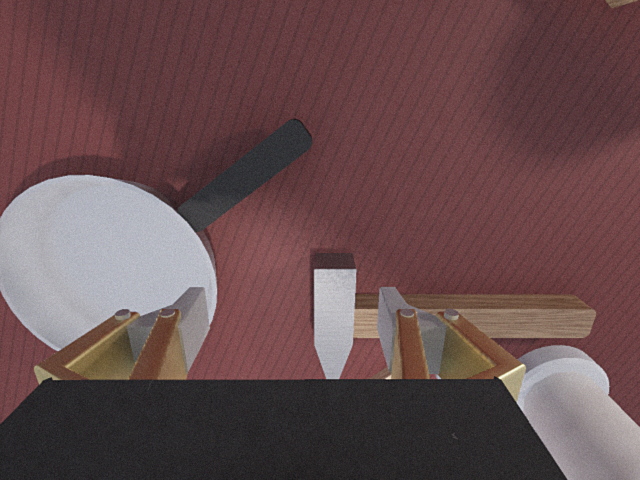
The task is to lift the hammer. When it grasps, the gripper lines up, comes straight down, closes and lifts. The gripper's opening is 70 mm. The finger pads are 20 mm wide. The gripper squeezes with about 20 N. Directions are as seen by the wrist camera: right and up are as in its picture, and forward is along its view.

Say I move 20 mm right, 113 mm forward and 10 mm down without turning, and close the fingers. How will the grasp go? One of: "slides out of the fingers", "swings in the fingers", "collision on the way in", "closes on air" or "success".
closes on air

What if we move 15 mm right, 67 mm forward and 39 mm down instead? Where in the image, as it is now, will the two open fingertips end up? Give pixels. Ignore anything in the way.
(268, 351) and (385, 351)

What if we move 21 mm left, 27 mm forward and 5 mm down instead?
(182, 308) and (326, 308)

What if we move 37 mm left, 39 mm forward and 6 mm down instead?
(158, 305) and (294, 305)

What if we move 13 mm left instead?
(174, 308) and (345, 308)

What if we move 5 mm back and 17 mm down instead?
(203, 355) and (380, 354)

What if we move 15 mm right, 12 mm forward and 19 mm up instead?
(249, 261) and (407, 261)

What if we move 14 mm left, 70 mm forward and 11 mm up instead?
(220, 268) and (336, 268)

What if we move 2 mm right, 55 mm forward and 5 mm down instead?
(241, 297) and (365, 297)
